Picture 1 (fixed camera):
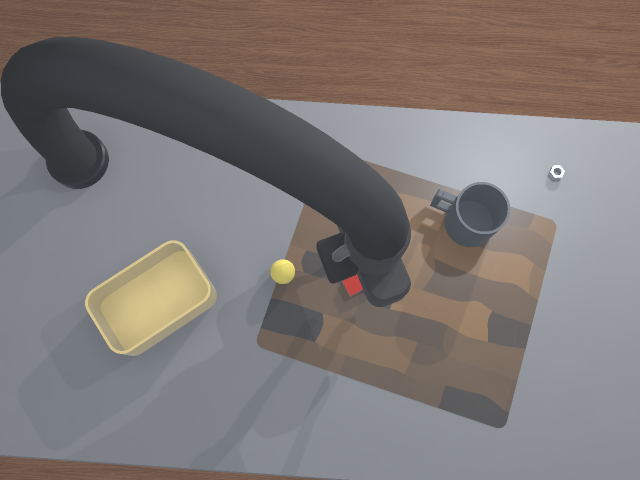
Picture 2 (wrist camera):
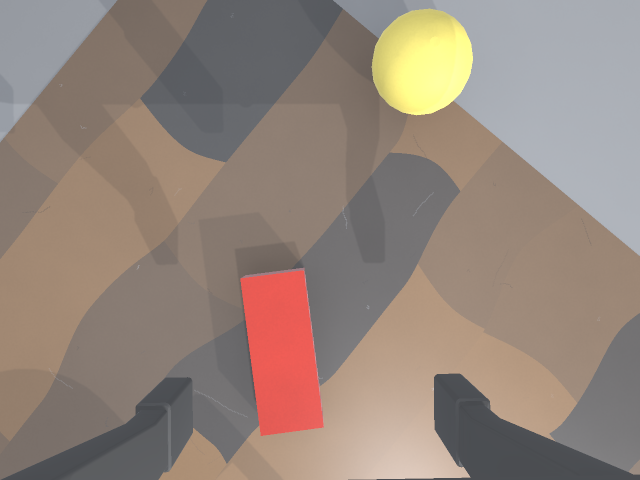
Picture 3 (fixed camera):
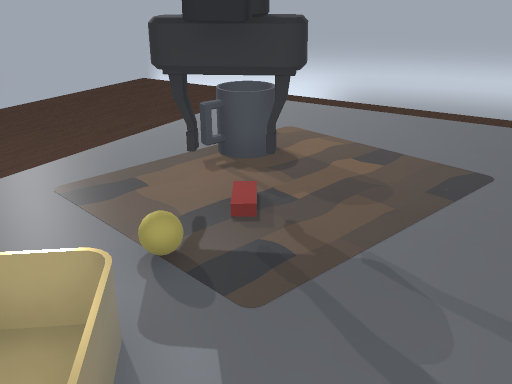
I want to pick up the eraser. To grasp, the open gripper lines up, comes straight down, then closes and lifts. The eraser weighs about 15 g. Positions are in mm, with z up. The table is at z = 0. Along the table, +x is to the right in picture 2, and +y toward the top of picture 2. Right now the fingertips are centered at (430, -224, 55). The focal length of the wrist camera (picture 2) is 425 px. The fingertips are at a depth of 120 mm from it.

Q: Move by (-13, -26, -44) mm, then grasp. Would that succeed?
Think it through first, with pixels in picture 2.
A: Open fingertips: (191, 426) and (366, 424)
Their height above the table: 10 mm
Way in: clear.
The fingers overlap it by 3 mm from their tips.
Width at the pads: 24 mm
Once gripped, the pads press on it head-on.
Weight: about 15 g
Center of mass: (283, 348), 27 mm horizontally from the middle of where it's gripped
The pads can hold that.
Answer: Yes

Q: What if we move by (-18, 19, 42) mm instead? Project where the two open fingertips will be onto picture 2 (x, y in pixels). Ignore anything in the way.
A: (29, 395) and (403, 390)

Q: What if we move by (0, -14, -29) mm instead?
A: (216, 412) and (410, 409)

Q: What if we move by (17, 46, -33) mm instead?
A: (265, 240) and (453, 239)

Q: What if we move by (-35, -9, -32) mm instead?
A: (120, 394) and (311, 391)
